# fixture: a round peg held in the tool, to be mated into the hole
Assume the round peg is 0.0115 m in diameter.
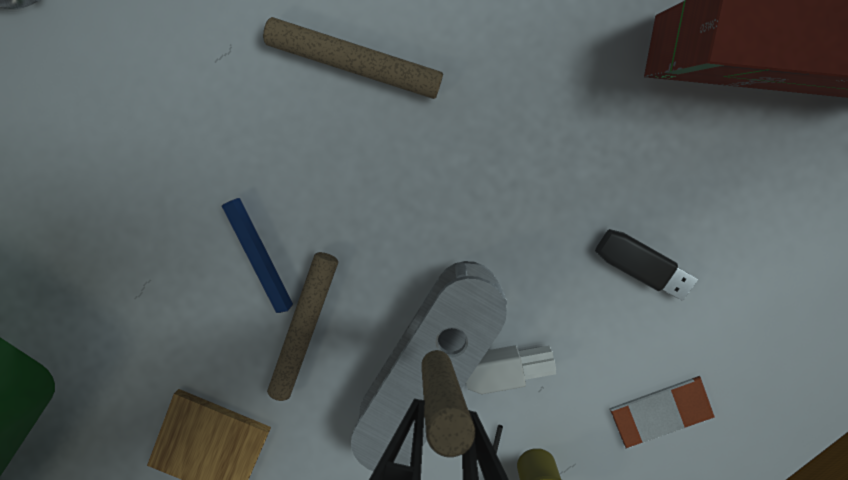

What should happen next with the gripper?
Swing the round peg's rear end 3.3° to the left and 14.6° away from the viewer, pivoting on its leading end. Shift the round peg 0.6 cm to the right and 0.2 cm away from the viewer. Then push it straight in.
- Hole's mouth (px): (451, 342)
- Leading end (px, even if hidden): (436, 365)
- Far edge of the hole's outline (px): (451, 355)
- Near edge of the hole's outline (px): (451, 329)
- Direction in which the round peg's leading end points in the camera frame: [-0.02, 0.03, 1.00]
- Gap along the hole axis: 2.5 cm
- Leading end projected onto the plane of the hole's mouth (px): (436, 338)
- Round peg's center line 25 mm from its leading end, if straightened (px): (435, 399)
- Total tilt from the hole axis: 14.9°
